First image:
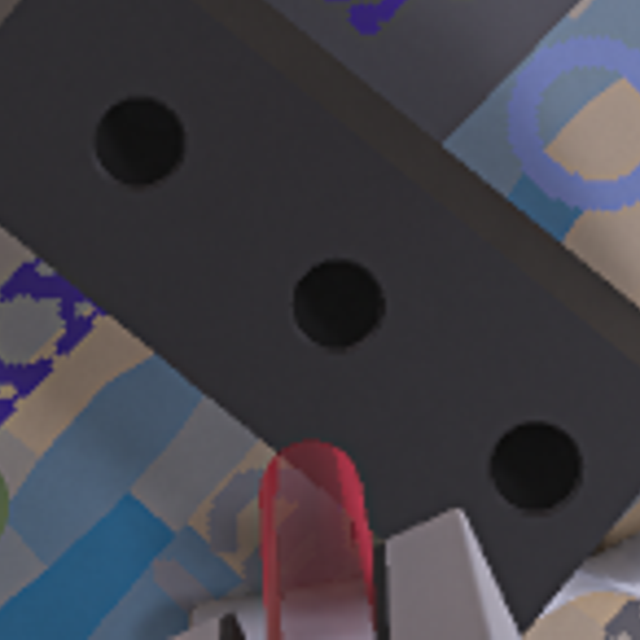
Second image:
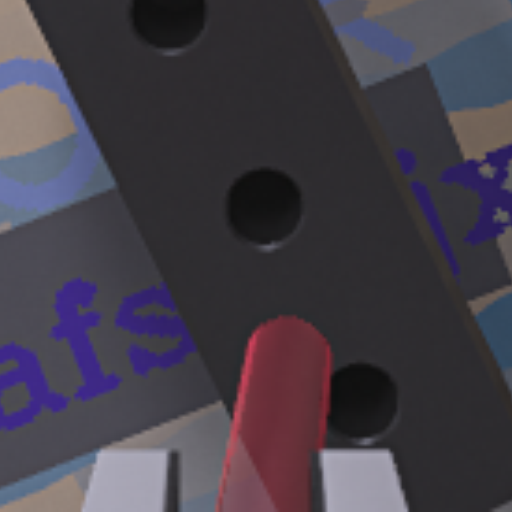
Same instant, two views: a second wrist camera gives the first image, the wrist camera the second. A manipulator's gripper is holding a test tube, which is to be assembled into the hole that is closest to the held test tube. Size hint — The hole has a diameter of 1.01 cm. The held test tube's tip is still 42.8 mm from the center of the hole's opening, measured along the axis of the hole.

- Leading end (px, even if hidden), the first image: [309, 489]
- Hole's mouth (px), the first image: [336, 306]
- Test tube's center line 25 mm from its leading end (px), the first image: [323, 605]
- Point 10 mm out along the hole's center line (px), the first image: [335, 340]
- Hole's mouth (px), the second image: [265, 208]
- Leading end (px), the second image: [289, 354]
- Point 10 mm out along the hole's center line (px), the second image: [266, 237]
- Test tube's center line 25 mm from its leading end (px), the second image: [269, 493]
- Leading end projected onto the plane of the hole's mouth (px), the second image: [280, 209]
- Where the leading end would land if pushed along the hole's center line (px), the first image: [318, 313]
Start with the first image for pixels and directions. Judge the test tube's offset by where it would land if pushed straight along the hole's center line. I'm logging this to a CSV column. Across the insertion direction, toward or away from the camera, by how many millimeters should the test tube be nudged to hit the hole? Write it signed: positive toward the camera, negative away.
1
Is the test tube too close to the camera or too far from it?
Too far
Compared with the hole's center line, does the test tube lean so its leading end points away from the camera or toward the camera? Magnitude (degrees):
Away, 6°
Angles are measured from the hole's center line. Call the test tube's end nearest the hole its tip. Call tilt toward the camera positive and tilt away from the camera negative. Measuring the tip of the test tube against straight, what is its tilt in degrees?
-6°
